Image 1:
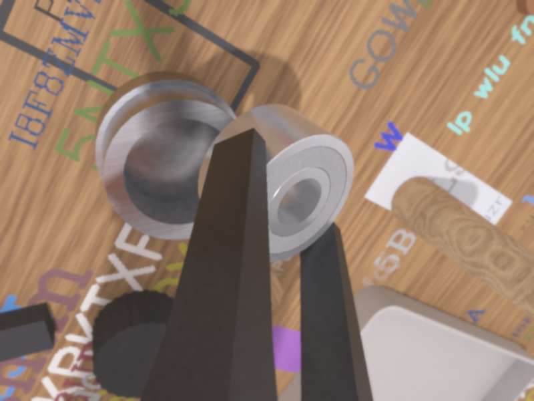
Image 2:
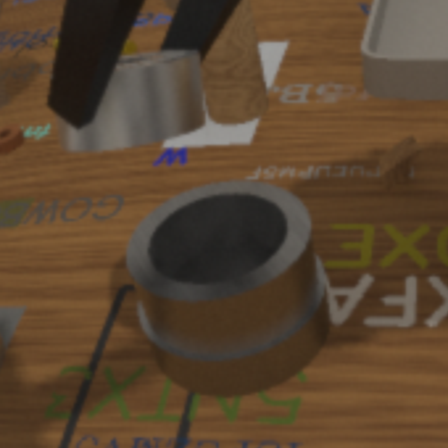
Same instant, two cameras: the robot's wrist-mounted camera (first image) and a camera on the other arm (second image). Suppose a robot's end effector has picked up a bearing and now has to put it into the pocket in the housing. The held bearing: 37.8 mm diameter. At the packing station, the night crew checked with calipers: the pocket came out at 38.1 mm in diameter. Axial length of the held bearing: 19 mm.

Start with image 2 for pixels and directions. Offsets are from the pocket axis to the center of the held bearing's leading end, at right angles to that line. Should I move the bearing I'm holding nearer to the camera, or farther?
I should move it nearer.

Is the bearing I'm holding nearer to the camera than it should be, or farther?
It's farther than it should be.

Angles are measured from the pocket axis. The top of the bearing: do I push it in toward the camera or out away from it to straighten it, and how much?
In toward the camera, 18 degrees

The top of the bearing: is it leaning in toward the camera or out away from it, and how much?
Out away from the camera, 18 degrees

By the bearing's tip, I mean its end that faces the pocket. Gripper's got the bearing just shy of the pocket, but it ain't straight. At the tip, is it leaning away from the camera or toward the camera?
Toward

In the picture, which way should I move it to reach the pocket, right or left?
right

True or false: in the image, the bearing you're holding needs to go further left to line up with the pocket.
False

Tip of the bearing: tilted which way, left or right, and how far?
7° to the left

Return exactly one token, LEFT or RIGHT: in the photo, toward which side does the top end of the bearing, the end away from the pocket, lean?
RIGHT

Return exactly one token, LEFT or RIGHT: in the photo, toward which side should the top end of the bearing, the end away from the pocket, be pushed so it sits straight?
LEFT
